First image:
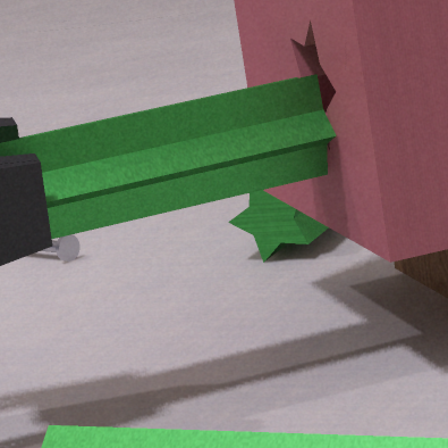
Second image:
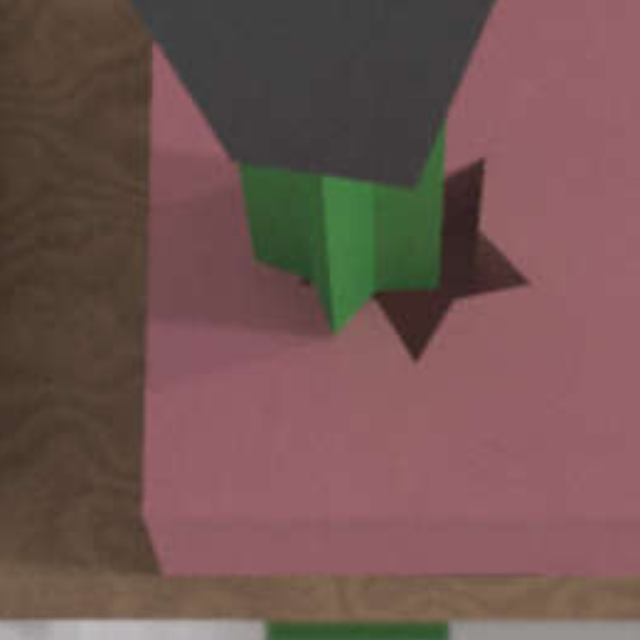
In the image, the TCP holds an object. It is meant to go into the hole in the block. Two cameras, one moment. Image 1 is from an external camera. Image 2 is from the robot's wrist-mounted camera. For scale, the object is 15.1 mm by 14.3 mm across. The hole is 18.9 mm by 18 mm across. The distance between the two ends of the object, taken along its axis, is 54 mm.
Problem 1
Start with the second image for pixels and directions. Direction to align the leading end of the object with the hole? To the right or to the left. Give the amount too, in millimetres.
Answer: 5.2 mm right
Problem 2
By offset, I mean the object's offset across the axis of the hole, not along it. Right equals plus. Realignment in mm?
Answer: 5.2 mm
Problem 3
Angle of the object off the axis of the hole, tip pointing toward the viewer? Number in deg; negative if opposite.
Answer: -1.3
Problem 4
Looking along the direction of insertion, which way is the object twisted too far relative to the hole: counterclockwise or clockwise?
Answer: clockwise
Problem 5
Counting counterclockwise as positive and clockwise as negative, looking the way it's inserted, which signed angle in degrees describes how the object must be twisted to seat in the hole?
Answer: 9.3°
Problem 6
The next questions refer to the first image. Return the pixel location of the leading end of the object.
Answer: (316,119)
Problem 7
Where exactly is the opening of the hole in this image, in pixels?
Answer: (313,83)
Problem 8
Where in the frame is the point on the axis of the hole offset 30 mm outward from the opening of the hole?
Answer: (108,125)
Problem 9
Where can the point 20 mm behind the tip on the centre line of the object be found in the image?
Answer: (182,150)
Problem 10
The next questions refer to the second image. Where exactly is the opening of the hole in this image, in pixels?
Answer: (415,248)
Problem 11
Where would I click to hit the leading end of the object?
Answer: (350,245)
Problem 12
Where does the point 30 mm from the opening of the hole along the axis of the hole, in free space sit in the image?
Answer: (423,89)
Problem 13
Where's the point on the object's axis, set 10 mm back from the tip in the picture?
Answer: (348,200)
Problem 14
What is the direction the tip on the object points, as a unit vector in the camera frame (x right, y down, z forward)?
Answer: [0.02, 0.20, 0.98]
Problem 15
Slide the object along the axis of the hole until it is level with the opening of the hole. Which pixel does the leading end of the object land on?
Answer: (350,246)
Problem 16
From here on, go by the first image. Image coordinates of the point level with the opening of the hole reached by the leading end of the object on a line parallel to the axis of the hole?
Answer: (318,119)
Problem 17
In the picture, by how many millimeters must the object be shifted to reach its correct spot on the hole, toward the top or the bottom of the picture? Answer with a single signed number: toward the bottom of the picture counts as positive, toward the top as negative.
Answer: -5.1 mm
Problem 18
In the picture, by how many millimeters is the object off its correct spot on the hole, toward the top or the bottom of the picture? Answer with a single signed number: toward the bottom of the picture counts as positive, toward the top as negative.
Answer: +5.1 mm
